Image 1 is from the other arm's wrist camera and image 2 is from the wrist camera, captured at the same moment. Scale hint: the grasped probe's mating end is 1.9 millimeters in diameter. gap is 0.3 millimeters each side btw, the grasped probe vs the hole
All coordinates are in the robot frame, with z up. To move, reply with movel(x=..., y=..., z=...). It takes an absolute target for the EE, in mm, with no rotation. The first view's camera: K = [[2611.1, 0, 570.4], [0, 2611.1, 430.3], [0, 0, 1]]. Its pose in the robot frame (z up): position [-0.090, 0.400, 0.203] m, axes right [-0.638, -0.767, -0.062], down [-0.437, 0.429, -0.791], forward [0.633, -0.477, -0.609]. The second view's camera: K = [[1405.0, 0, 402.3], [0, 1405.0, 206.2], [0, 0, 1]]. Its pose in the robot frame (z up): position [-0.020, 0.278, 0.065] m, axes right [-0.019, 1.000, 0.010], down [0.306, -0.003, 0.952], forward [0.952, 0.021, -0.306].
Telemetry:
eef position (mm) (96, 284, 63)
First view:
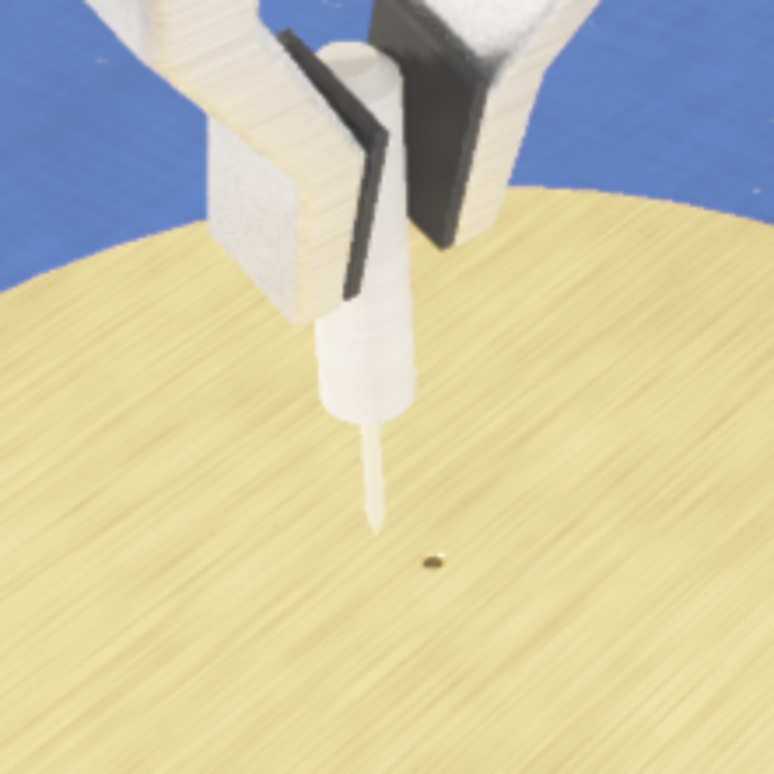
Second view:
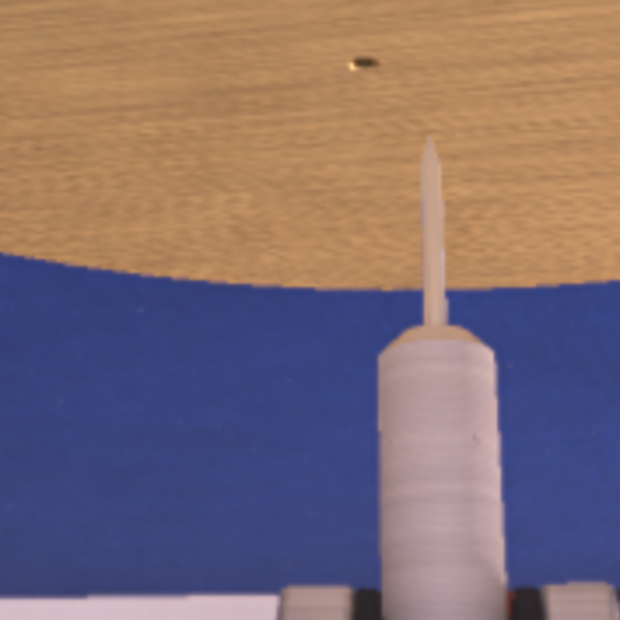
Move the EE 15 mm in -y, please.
movel(x=96, y=269, z=63)
